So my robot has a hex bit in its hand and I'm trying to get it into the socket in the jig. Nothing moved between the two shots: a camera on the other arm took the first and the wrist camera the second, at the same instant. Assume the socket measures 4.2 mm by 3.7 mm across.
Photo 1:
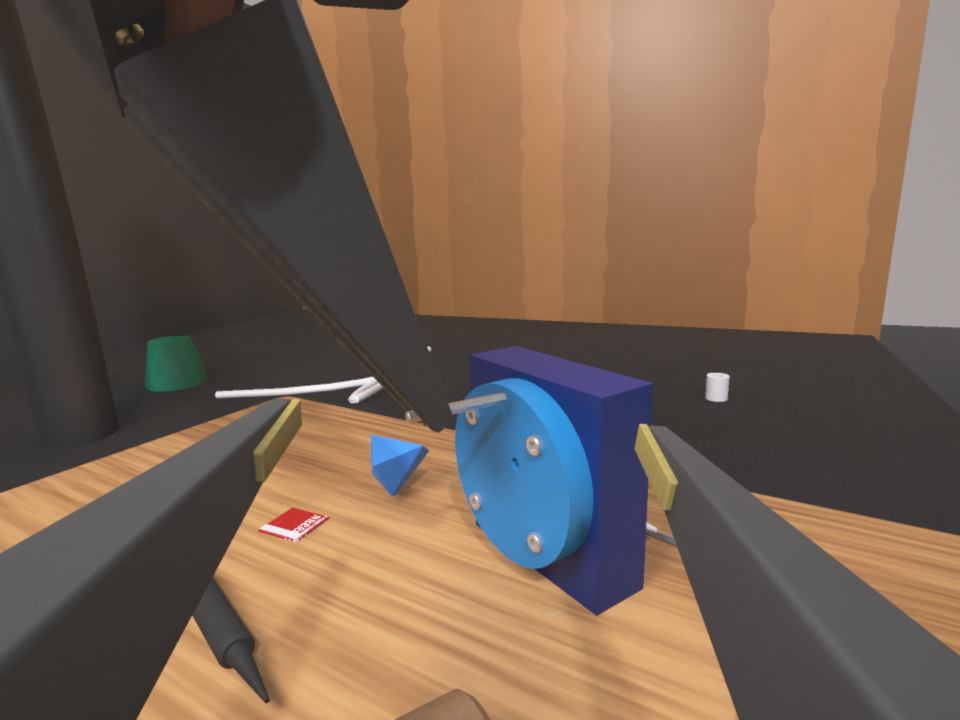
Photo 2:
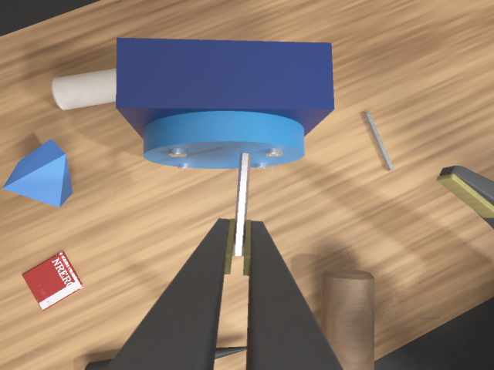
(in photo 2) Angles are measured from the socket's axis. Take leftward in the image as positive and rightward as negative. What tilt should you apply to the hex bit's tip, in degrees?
5°
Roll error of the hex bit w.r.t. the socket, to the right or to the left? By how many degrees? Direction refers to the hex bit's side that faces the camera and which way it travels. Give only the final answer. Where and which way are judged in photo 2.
Left, 4 deg
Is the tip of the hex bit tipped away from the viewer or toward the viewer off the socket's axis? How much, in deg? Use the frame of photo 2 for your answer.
Away, 1 deg
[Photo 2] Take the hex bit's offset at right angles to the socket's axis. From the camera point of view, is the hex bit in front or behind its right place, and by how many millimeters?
In front, 23.6 mm
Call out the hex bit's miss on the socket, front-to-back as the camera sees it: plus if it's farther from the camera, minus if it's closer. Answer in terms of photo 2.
-23.6 mm
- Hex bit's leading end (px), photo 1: (504, 397)
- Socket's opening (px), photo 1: (515, 464)
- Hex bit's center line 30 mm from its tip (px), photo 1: (416, 415)
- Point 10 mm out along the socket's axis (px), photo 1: (490, 472)
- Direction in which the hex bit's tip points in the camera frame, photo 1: [0.87, -0.14, 0.47]
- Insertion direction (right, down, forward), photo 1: [0.82, -0.17, 0.54]
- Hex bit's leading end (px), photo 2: (245, 153)
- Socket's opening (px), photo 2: (240, 155)
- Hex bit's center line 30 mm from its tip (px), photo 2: (238, 247)
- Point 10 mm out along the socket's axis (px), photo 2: (241, 180)
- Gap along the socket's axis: 3.6 mm
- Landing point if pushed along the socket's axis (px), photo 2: (245, 142)
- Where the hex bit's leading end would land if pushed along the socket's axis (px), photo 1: (513, 395)
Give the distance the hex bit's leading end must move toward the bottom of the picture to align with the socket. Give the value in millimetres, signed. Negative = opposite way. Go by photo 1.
21.3
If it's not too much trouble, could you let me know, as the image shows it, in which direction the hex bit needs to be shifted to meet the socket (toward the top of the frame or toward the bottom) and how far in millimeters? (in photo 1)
Toward the bottom of the frame, 21.3 mm
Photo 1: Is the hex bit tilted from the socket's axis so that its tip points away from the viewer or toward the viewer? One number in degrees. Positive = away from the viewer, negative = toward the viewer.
-5
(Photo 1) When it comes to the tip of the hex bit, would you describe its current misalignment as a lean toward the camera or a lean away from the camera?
Toward
